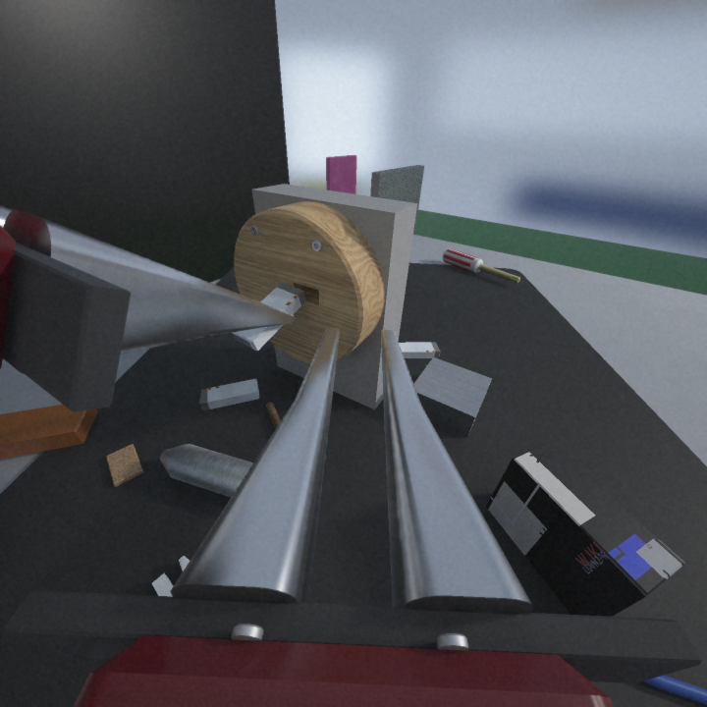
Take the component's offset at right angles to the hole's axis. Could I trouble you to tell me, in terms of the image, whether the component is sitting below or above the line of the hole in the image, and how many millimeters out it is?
Above, 5 mm
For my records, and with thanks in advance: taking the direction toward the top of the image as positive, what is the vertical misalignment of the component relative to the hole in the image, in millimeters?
+5 mm
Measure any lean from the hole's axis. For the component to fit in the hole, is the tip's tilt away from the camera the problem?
No
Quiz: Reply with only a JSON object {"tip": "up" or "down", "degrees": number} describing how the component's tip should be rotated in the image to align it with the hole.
{"tip": "down", "degrees": 13}
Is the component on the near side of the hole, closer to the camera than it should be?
No
